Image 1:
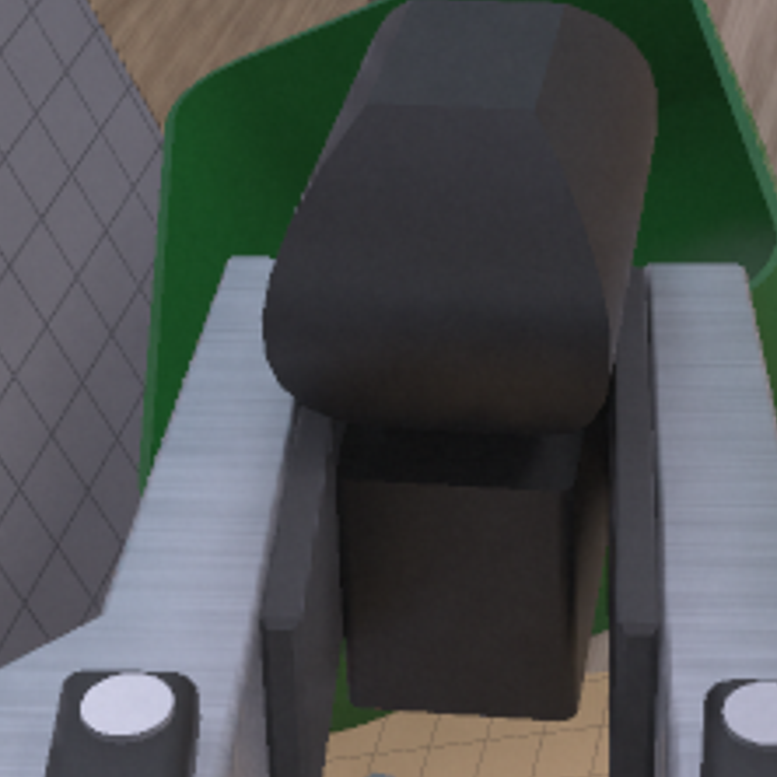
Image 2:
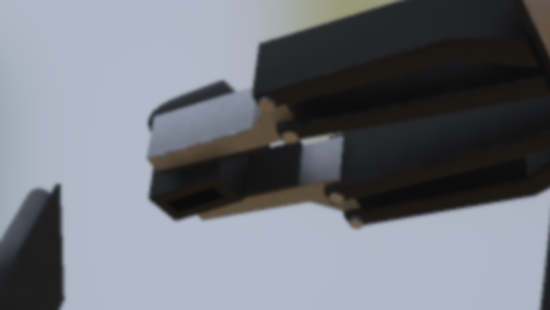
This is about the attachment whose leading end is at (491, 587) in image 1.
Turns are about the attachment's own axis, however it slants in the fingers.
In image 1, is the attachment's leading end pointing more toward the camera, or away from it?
away
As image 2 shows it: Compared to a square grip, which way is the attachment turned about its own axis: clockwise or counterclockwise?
counterclockwise
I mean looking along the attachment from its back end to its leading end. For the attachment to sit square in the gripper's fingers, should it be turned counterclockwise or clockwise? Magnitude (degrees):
6° counterclockwise
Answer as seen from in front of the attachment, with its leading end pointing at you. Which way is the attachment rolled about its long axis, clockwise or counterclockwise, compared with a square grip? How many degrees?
6° counterclockwise
